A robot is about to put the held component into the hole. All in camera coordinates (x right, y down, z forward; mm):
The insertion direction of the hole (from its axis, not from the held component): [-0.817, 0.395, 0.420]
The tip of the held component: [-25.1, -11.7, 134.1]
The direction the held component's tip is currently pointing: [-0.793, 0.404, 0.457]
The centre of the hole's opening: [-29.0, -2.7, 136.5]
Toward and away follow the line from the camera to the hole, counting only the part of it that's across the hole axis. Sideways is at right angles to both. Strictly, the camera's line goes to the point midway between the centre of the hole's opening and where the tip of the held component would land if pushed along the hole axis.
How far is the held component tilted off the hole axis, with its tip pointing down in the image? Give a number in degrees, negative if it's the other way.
1
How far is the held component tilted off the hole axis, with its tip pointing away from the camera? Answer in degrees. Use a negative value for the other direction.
2
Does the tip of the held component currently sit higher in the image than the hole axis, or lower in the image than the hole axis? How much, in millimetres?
6.2 mm higher
